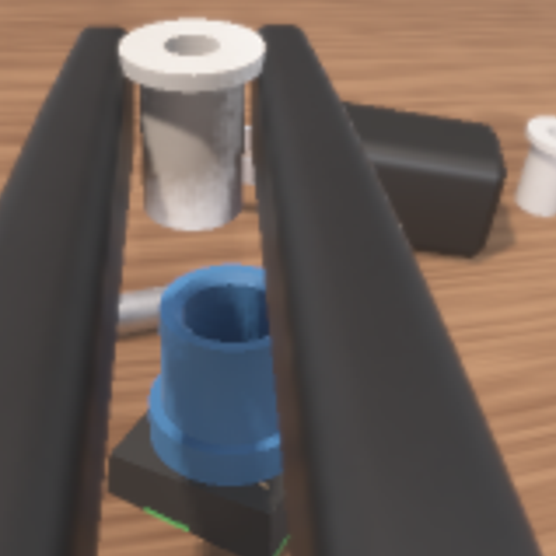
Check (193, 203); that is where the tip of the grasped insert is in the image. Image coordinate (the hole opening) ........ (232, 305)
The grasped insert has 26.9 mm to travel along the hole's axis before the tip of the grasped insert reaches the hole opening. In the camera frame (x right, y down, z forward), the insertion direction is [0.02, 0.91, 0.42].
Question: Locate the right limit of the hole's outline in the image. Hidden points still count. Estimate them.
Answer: (282, 305)
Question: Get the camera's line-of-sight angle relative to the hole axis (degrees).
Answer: 53°
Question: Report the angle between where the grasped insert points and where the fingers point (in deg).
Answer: 93°
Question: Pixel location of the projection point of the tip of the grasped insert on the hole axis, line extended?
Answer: (235, 141)
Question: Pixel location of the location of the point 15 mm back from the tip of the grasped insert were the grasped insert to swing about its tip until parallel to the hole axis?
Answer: (192, 88)
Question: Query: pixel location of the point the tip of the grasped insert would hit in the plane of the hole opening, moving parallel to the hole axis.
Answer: (193, 376)
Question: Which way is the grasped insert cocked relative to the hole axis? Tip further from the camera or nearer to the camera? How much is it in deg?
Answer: 0°
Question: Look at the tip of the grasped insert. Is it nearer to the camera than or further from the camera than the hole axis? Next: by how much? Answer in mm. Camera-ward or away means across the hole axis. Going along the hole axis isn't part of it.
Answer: nearer, 16.1 mm
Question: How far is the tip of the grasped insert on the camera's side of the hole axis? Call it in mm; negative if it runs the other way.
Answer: 16.1
